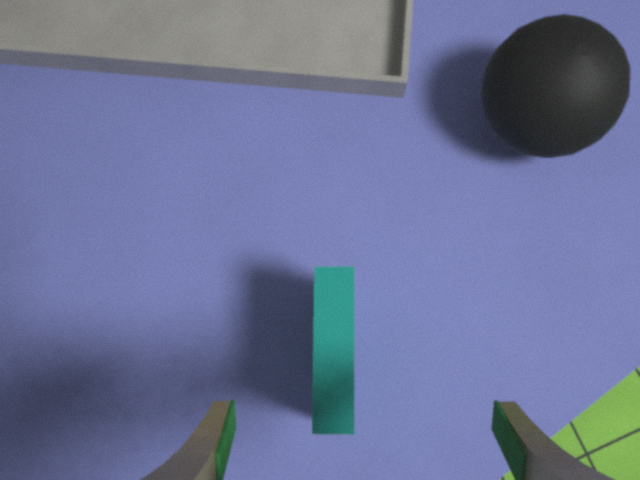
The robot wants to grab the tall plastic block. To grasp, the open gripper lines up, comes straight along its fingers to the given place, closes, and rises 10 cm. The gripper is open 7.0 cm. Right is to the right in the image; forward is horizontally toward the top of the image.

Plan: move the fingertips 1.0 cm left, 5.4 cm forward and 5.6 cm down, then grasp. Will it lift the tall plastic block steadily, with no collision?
Yes

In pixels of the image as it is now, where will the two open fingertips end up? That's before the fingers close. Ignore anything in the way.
[236, 260] and [414, 259]

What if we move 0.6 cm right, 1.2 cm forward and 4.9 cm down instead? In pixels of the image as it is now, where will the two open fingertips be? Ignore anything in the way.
[273, 369] and [466, 369]

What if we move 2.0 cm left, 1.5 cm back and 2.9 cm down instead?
[185, 458] and [405, 459]

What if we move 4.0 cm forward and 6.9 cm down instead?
[266, 299] and [436, 299]

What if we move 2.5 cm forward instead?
[238, 323] and [485, 323]

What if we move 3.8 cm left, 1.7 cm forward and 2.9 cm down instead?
[138, 353] and [347, 353]

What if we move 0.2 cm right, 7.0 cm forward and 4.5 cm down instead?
[265, 214] and [448, 214]

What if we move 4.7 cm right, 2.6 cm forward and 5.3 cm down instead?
[384, 332] and [571, 332]
